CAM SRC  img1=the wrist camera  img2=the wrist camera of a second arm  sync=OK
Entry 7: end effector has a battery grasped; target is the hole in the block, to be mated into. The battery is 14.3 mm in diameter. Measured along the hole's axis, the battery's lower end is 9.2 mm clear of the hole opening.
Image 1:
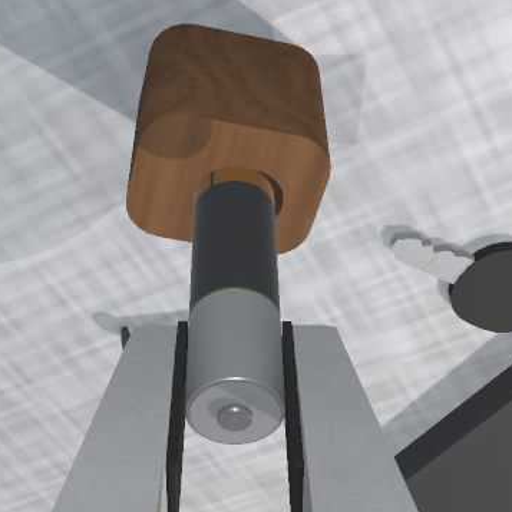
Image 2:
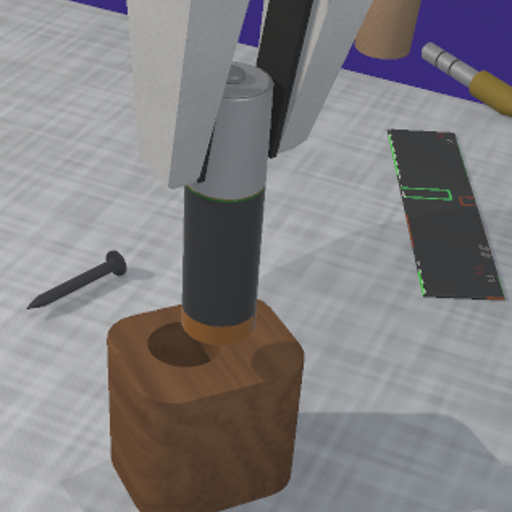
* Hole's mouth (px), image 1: [244, 200]
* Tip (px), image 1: [234, 196]
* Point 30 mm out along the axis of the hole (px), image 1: [246, 310]
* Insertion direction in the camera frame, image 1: [0.00, -0.60, 0.80]
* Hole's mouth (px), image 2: [184, 344]
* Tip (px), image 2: [218, 324]
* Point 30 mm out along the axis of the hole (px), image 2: [187, 214]
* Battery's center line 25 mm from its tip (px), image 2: [223, 211]
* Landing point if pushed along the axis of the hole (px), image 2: [216, 361]
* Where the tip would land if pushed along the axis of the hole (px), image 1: [234, 166]
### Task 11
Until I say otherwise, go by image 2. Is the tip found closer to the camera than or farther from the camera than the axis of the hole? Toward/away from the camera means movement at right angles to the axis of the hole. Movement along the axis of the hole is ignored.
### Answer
Closer
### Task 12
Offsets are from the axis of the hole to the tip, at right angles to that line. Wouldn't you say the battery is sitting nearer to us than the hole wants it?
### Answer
Yes
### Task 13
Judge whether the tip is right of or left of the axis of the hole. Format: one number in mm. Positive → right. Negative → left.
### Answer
7
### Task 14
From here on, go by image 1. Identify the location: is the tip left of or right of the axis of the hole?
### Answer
Left
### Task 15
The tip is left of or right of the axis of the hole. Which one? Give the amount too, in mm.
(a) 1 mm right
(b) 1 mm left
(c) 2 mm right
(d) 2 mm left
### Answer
d
